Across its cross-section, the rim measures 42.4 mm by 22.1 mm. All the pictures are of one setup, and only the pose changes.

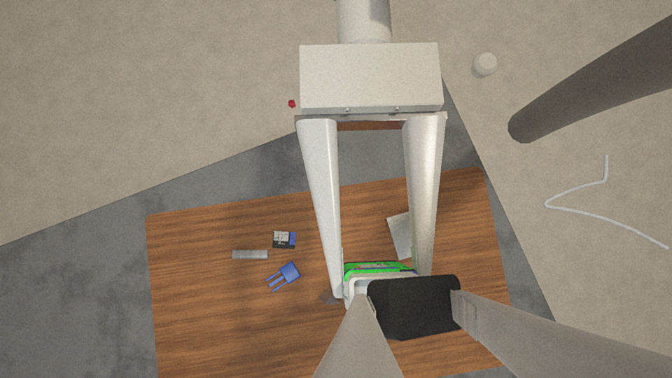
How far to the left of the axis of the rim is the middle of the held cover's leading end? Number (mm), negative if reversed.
-5
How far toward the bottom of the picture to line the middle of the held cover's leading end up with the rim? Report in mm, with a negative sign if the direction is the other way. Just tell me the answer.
1
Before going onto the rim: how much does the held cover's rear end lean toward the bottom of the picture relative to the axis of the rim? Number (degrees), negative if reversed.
-8
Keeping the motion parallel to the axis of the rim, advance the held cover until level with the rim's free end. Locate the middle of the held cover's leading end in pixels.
[394, 294]
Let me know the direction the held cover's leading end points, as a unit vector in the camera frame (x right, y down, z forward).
[-0.54, 0.23, 0.81]

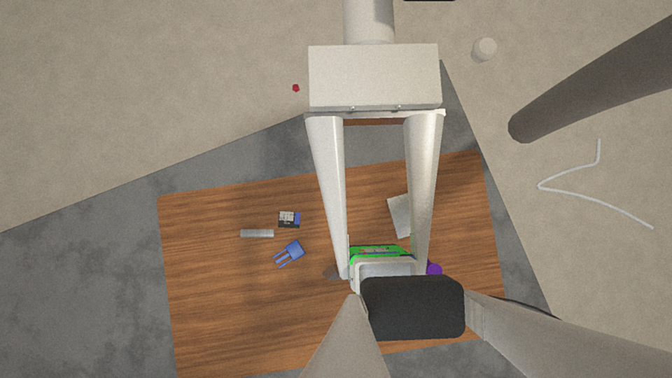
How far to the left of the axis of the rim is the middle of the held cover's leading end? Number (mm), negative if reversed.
0
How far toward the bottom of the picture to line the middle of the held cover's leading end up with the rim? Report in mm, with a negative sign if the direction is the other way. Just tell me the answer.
0
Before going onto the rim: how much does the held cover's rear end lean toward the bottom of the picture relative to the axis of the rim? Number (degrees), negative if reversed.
0
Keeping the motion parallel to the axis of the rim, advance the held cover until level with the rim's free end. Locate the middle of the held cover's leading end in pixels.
[387, 278]
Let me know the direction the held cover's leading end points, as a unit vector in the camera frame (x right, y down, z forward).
[-0.03, 0.03, 1.00]
